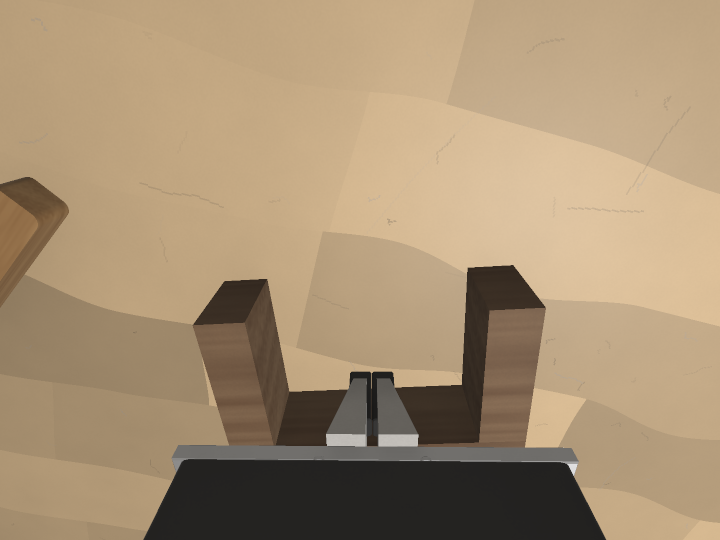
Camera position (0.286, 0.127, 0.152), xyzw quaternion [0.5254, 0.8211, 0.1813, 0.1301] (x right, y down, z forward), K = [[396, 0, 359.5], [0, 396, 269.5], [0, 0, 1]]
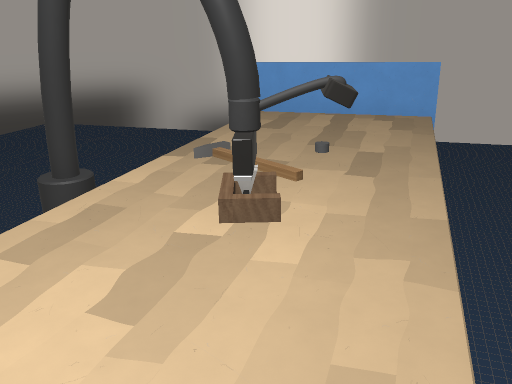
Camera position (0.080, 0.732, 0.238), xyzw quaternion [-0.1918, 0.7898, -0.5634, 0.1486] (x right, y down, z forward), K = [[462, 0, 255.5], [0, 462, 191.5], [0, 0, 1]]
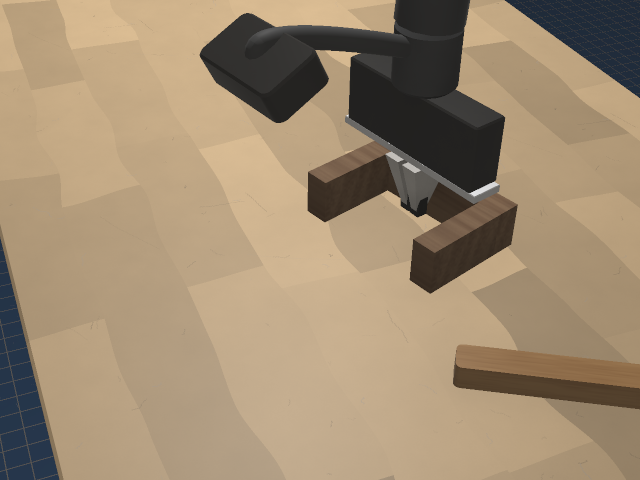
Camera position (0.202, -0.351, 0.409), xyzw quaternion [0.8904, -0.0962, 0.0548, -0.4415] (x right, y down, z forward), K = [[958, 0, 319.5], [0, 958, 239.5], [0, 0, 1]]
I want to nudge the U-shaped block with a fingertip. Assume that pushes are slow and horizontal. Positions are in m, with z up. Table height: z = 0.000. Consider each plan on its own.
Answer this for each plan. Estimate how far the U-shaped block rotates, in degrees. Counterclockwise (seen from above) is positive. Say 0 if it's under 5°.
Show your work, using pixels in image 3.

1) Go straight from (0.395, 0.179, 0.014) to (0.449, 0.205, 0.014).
Center of mass: (419, 202)
Path: (413, 209) to (472, 181)
Looking along the push, its line passes 0.001 m right of the center of mass.
That leaves almost no lever to turn it.
Answer: 0

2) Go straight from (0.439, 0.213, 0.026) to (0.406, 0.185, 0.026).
Center of mass: (419, 202)
Path: (457, 163) to (426, 189)
Looking along the push, its line passes 0.001 m left of the center of mass.
That leaves almost no lever to turn it.
Answer: 0

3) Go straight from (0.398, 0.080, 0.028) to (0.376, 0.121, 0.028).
Center of mass: (419, 202)
Path: (465, 278) to (412, 245)
Looking along the push, its line passes 0.051 m left of the center of mass.
Pushing on the left turns it clockwise.
Answer: -12

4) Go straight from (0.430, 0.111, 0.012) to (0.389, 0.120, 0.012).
Center of mass: (419, 202)
Path: (493, 262) to (430, 262)
Looking along the push, its line passes 0.063 m left of the center of mass.
Pushing on the left turns it clockwise.
Answer: -19

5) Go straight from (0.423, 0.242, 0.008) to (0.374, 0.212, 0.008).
Center of mass: (419, 202)
Path: (423, 164) to (371, 193)
Looking along the push, its line passes 0.040 m right of the center of mass.
Pushing on the right turns it counterclockwise.
Answer: 30

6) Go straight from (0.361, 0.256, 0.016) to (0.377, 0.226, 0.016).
Center of mass: (419, 202)
Path: (341, 154) to (371, 173)
Looking along the push, its line passes 0.001 m left of the center of mass.
That leaves almost no lever to turn it.
Answer: 0
